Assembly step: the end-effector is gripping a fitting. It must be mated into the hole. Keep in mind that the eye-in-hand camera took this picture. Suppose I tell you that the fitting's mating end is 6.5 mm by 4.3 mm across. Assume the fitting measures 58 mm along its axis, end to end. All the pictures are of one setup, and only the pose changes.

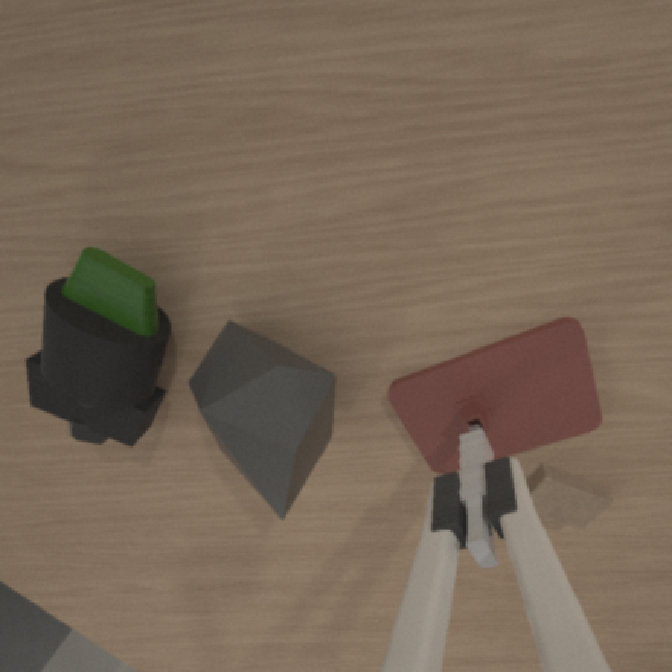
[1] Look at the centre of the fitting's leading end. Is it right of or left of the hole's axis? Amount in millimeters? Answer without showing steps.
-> 0 mm
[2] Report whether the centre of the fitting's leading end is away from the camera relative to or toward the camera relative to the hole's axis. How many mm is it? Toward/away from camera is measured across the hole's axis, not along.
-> 0 mm

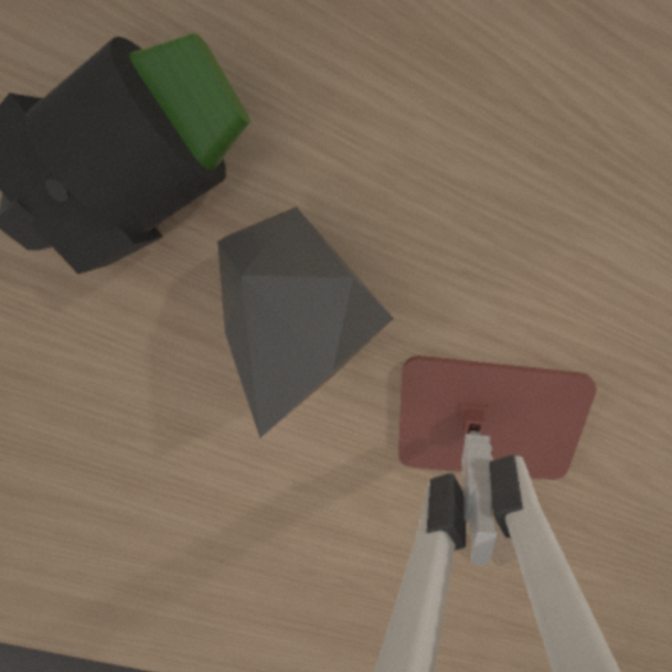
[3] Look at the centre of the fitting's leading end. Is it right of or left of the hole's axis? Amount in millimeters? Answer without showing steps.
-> 0 mm
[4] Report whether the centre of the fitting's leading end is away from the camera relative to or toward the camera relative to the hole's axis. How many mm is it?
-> 0 mm
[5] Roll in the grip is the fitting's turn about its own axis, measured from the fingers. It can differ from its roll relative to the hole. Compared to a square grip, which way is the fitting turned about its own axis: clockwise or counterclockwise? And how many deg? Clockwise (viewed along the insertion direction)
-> clockwise, 29 degrees

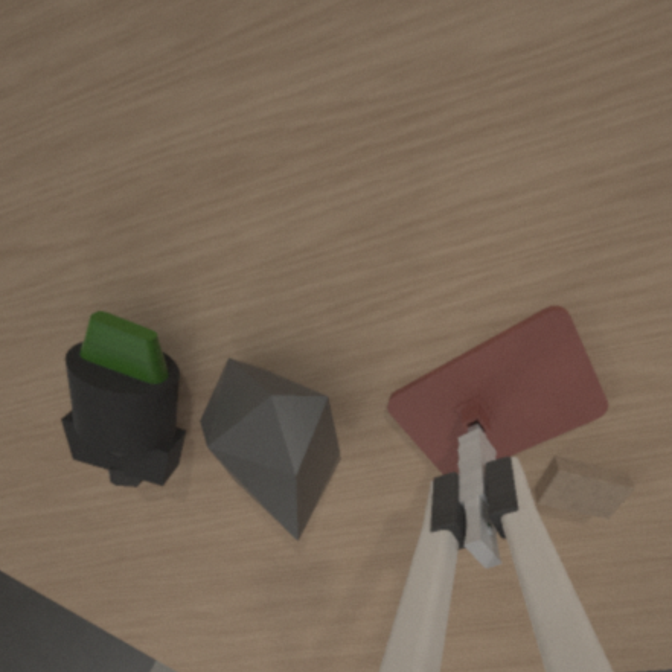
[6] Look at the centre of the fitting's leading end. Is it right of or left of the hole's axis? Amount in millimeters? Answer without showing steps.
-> 0 mm
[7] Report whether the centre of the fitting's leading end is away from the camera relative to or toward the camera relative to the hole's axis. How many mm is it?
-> 0 mm

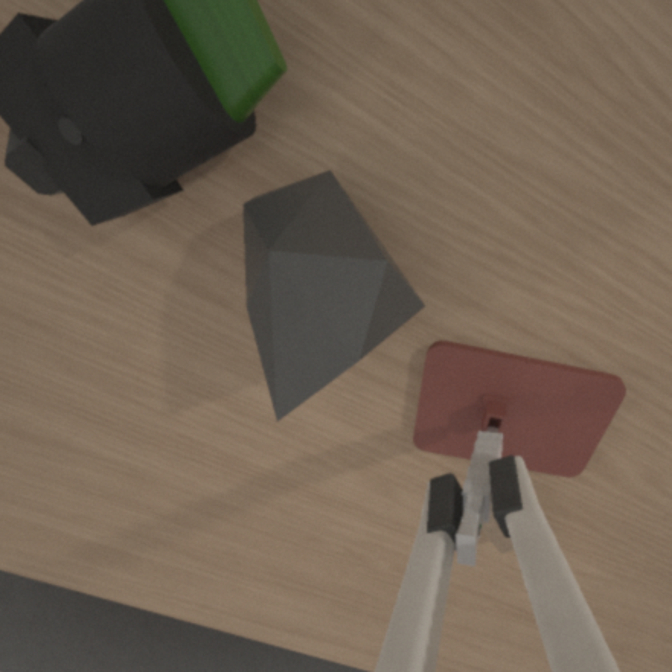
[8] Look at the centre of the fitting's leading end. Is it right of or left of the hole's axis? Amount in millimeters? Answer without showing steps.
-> 0 mm
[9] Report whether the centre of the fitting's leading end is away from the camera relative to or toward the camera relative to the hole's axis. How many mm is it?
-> away, 2 mm

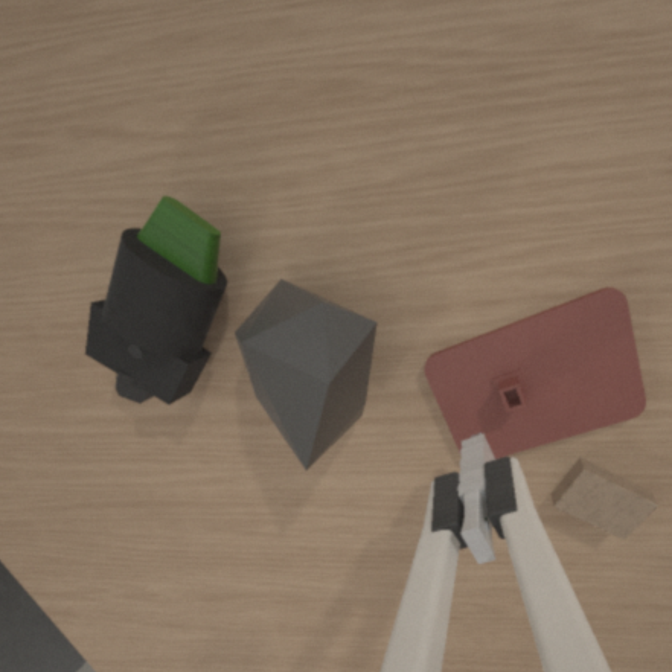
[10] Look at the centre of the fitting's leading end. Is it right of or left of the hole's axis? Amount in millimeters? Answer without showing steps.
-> left, 13 mm
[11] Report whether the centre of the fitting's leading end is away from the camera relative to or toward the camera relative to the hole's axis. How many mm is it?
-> away, 16 mm
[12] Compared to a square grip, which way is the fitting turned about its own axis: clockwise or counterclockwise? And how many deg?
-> counterclockwise, 2 degrees

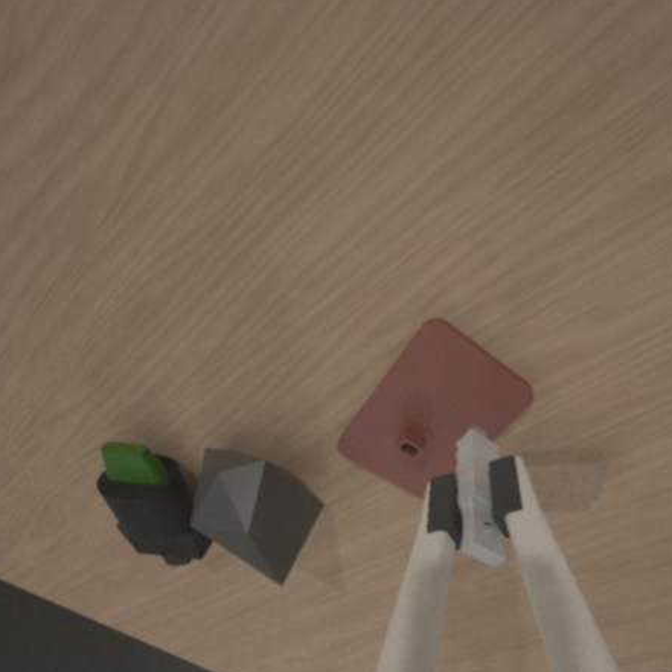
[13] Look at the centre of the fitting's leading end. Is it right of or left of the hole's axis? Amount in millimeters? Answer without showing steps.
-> right, 27 mm
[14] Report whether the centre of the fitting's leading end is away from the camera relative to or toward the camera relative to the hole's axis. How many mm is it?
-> toward, 15 mm
